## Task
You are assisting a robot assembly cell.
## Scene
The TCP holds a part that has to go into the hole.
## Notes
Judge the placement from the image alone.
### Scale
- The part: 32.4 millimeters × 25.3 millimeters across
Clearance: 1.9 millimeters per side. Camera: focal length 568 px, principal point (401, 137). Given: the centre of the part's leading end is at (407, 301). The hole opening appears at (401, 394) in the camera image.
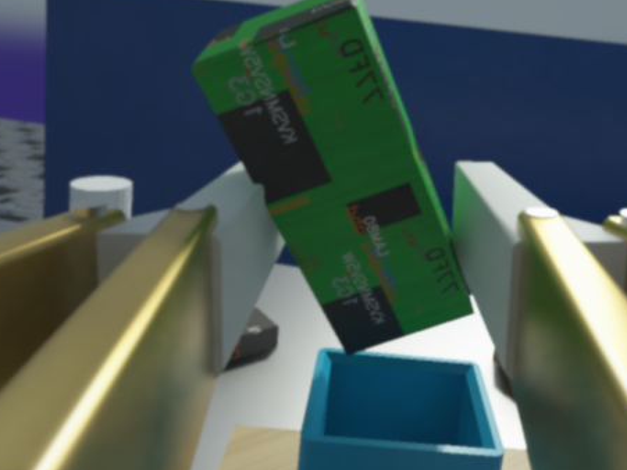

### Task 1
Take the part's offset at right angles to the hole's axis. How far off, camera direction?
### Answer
12.2 mm too far from the camera.
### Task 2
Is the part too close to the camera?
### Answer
No.
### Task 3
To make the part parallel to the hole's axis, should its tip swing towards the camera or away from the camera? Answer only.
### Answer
towards
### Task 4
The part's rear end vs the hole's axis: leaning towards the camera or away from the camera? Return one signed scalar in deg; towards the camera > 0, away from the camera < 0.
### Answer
20.0
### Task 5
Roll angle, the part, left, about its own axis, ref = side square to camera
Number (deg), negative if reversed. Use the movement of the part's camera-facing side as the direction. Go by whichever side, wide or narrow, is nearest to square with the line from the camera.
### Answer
11.6
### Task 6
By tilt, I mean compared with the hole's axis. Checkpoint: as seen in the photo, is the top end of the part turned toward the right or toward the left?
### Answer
left
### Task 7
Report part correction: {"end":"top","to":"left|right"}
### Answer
{"end":"top","to":"right"}
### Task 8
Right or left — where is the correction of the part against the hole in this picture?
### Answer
Right
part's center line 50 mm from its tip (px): (333, 137)
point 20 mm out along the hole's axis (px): (410, 317)
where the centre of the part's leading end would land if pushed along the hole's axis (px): (399, 366)
